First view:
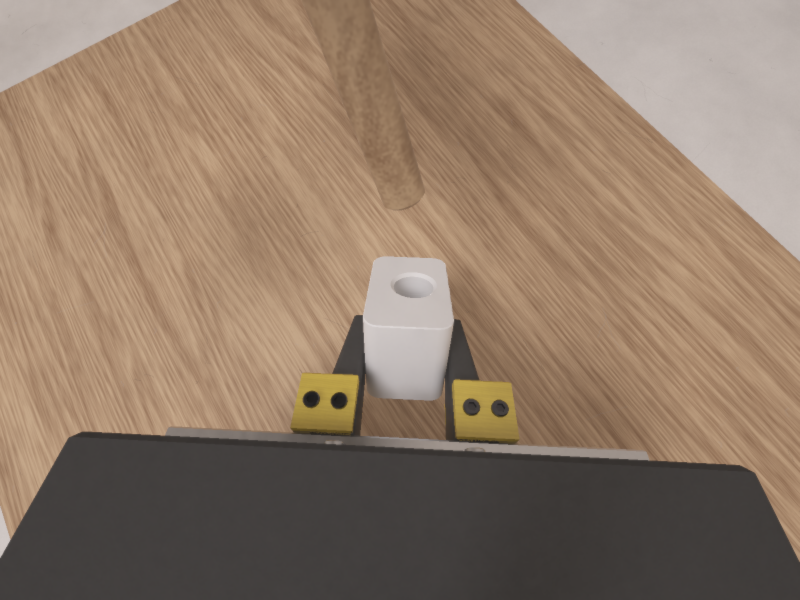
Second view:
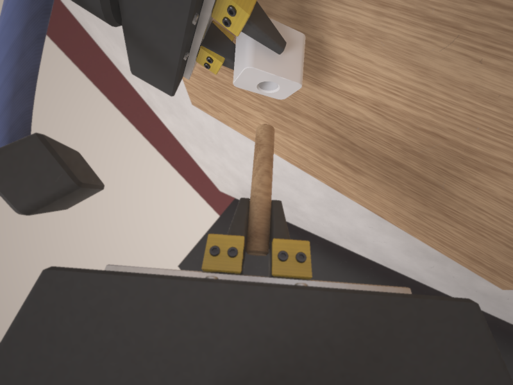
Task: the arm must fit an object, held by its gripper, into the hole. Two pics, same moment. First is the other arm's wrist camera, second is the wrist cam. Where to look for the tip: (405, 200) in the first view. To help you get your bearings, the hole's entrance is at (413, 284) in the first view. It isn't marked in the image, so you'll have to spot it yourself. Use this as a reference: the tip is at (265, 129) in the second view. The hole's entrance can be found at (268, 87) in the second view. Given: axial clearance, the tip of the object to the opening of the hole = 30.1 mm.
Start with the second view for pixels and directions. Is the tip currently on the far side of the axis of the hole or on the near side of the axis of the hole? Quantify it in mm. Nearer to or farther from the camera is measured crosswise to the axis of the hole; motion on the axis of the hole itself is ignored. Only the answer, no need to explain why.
near side, 4.5 mm
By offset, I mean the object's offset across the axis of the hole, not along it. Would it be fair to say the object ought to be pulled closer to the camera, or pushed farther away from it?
pushed
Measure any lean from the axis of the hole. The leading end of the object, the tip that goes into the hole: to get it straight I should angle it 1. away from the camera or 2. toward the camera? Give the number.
2
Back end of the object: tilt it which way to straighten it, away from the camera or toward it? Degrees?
Away from the camera, 21.7°
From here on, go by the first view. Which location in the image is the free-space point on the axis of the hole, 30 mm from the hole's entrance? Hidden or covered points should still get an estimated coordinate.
(419, 198)
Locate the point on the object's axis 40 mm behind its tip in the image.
(346, 31)
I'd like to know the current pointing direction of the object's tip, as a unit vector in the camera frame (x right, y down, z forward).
[0.32, 0.66, 0.68]
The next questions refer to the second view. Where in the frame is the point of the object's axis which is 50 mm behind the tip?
(260, 198)
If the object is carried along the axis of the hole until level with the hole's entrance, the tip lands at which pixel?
(268, 84)
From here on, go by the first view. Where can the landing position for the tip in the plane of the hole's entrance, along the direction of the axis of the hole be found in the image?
(401, 287)
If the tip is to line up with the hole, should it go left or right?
right
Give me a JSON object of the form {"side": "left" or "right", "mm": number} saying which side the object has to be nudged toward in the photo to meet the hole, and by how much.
{"side": "right", "mm": 4.0}
